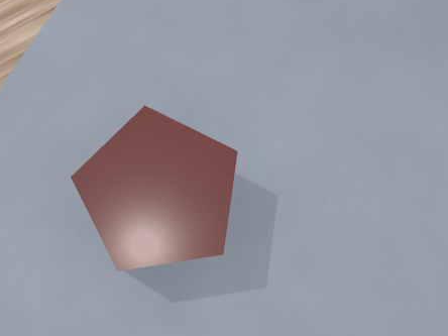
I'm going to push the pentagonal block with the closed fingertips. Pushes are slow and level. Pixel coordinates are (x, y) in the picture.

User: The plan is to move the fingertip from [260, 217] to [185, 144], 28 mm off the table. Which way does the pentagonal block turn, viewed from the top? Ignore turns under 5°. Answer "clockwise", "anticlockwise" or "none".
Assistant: anticlockwise
